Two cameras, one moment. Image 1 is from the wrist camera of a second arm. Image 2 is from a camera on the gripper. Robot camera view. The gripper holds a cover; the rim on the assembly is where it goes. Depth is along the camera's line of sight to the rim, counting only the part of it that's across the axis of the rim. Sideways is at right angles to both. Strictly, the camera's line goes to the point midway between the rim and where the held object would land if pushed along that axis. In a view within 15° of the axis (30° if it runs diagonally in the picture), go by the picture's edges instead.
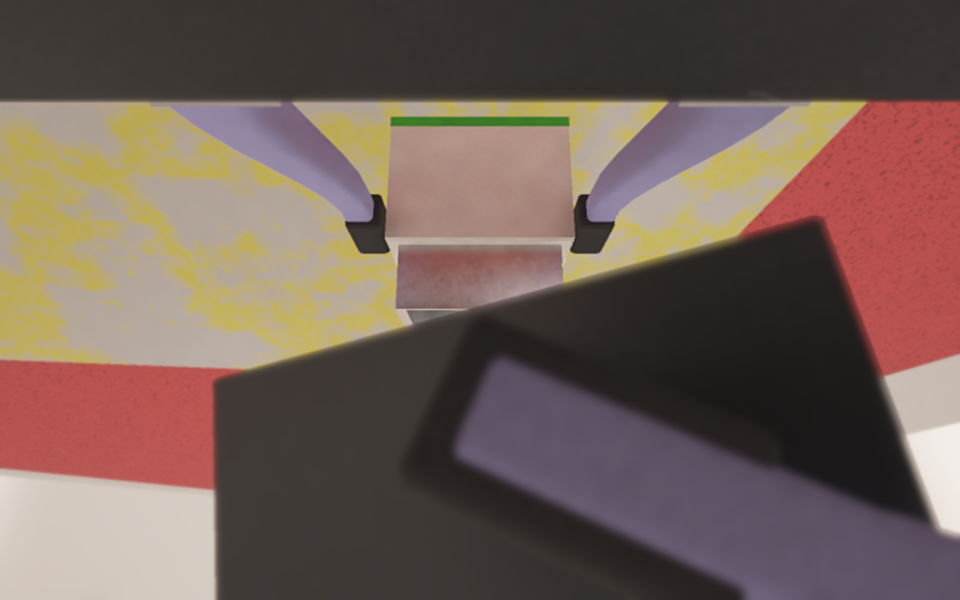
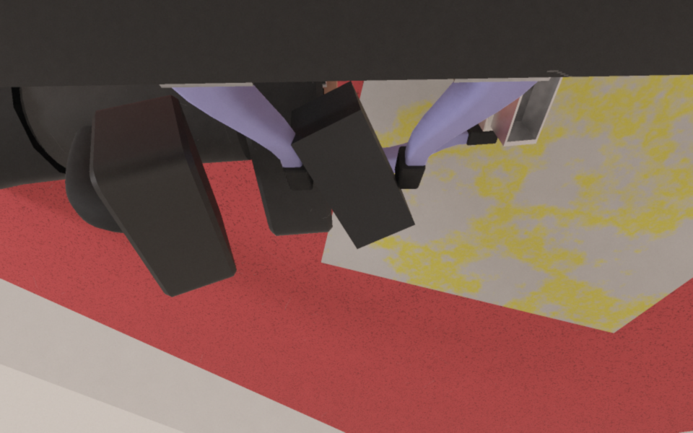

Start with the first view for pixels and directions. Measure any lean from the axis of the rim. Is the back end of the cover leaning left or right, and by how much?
Right, 8.9°
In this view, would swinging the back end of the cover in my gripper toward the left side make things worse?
No
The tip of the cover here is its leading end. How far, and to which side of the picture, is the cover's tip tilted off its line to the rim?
8.9° to the left
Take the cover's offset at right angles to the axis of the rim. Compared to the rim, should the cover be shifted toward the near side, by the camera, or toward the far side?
Toward the far side, 76 mm.
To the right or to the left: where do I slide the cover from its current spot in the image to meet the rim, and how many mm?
To the left, 3 mm
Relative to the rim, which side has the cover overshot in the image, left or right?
Right
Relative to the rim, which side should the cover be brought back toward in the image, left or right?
Left
